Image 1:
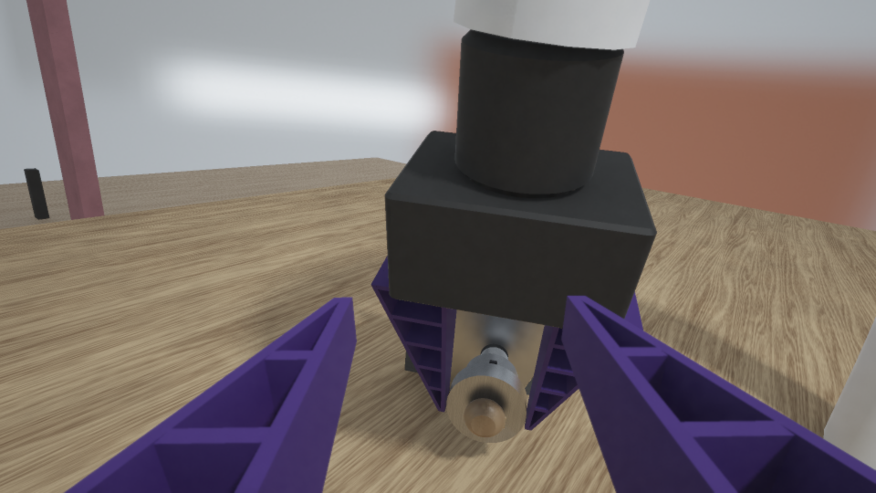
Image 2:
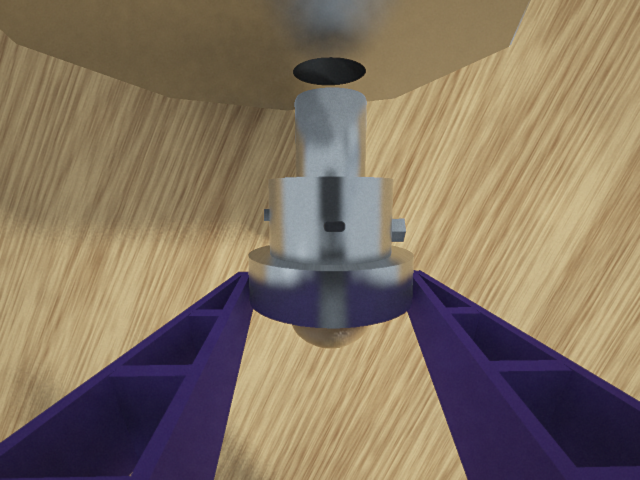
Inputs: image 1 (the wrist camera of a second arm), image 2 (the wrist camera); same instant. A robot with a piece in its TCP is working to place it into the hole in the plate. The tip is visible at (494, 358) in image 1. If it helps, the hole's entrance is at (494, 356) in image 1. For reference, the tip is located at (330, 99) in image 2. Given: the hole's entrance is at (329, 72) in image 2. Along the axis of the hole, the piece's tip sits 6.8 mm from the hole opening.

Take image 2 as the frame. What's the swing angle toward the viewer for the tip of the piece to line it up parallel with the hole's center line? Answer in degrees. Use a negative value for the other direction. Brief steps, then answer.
If it were straight, the piece would be seen about 74° from end-on
It's seen about 74° from end-on
Its tail end leans 74 - 74 = 0°
Final answer: 0

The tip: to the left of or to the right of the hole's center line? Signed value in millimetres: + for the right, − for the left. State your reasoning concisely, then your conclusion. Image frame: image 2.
Tip at (330, 99), hole at (329, 72)
Gap along the axis ≈ 6.8 mm
Pushed straight in, it lands at (330, 68)
Its miss has a component of 1.3 px to the right
Scale that way ≈ 4.1 px/mm
Offset = 1.3 / 4.1 = 0.3 mm
Final answer: 0.3

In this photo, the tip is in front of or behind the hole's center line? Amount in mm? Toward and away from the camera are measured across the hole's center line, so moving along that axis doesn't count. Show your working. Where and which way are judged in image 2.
Image 2: tip at (330, 99), hole at (329, 72)
Image 1: tip at (494, 358), hole at (494, 356)
Let g be the gap along the axis, d the offset away from image 2's camera, and s the offset to the right in image 2
s ≈ 0.3 mm
In image 2 it looks 5.6 mm out along the axis: 0.94 g + 0.34 d = 5.6
In image 1 it looks 1.5 mm out along the axis: 0.53 g + 0.85 d - 0.05 s = 1.5
Solving: g = 6.9 mm, d = -2.5 mm
Final answer: 2.5 mm in front
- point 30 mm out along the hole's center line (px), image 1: (489, 384)
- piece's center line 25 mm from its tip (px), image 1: (490, 382)
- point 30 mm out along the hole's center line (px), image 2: (329, 195)
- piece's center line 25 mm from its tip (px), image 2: (330, 202)
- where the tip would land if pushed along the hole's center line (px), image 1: (495, 353)

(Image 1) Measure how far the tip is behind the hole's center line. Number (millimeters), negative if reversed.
-2.5
